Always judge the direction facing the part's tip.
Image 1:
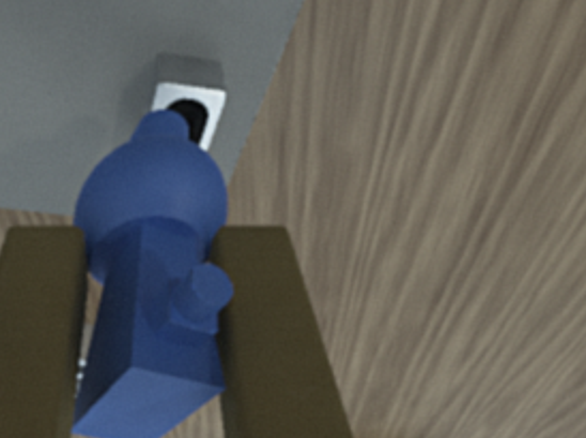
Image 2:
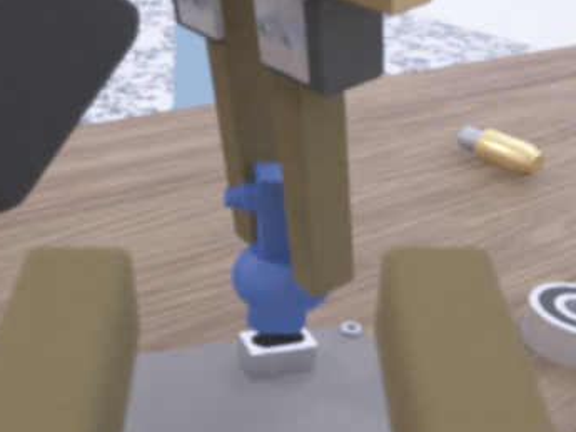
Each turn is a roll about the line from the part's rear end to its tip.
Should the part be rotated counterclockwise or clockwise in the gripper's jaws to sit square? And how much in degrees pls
24° clockwise
